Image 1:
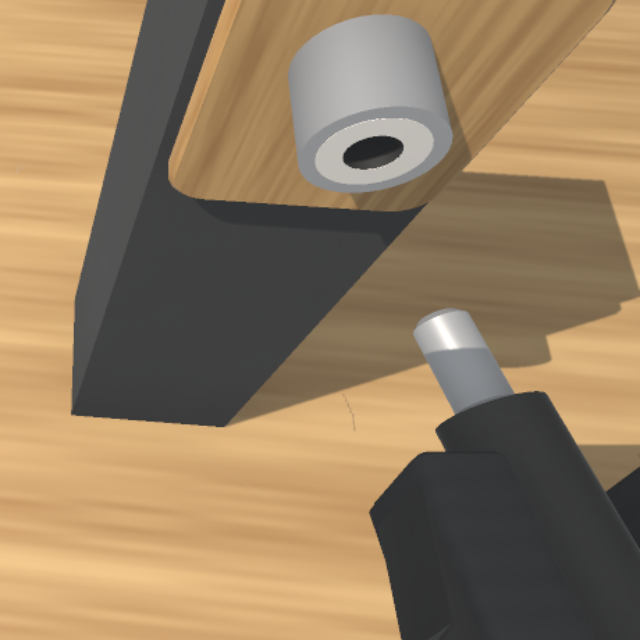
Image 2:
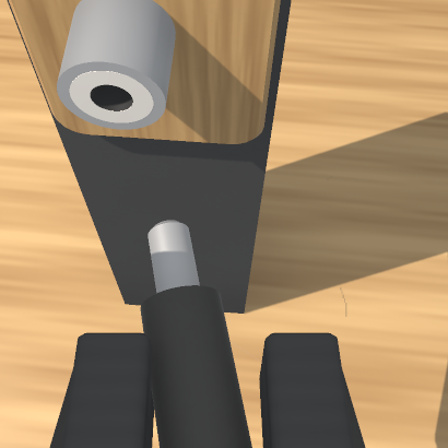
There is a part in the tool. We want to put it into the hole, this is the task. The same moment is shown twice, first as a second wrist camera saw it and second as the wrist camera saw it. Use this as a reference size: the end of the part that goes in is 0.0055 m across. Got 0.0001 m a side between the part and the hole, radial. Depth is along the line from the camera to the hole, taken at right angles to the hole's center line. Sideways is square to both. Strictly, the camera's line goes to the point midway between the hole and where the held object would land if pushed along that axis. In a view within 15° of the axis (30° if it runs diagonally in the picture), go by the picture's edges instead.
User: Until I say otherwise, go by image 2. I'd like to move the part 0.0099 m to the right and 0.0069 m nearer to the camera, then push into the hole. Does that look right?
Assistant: No. That move goes the wrong way. Tilt the part's back end 14° to the left and 7° further from the camera, pivoting on its tip. Shift the part 0.0099 m to the left and 0.0069 m nearer to the camera. Then push it straight in.
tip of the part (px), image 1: [436, 317]
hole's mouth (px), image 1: [372, 153]
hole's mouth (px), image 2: [111, 98]
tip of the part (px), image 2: [167, 227]
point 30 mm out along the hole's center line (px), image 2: [70, 318]
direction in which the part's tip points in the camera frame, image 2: [-0.18, -0.85, 0.50]
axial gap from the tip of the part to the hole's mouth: 0.0141 m
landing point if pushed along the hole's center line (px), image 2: [178, 139]
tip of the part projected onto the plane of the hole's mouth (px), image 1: [415, 205]

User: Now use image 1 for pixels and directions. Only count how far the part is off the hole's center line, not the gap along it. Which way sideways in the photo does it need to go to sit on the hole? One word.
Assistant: left
